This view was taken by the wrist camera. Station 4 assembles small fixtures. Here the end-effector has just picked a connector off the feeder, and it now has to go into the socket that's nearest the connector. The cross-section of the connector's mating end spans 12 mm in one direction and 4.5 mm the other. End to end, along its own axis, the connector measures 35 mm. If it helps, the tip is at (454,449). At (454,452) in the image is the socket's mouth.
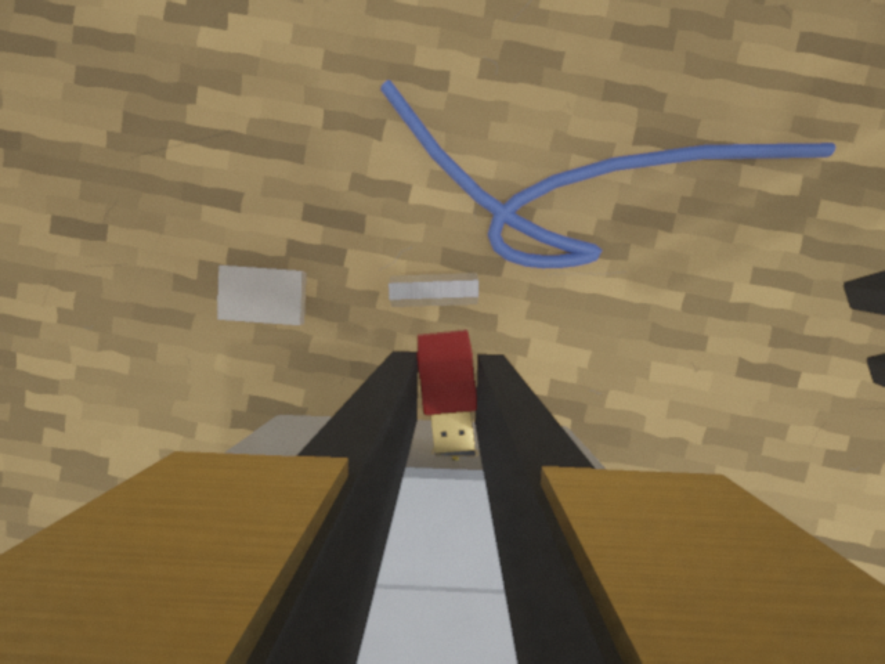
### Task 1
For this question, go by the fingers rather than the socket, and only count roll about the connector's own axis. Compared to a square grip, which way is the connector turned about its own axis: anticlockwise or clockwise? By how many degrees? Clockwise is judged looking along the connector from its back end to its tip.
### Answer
0°
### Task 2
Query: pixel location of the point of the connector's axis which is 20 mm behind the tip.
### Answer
(447,383)
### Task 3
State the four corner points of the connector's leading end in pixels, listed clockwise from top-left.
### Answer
(435,448), (474,444), (475,450), (434,453)
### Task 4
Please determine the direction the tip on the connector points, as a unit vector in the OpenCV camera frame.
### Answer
[0.10, 0.99, 0.07]
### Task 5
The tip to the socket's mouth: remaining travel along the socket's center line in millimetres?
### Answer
0.9 mm
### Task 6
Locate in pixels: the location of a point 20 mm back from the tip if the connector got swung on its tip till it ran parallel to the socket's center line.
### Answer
(457,383)
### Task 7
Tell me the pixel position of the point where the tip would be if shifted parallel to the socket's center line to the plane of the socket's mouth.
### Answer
(454,452)
